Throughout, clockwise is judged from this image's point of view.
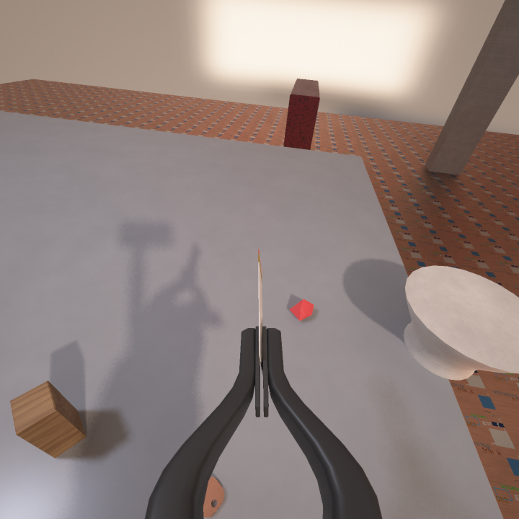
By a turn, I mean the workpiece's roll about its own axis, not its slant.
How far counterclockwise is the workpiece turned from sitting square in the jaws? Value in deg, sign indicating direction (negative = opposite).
5
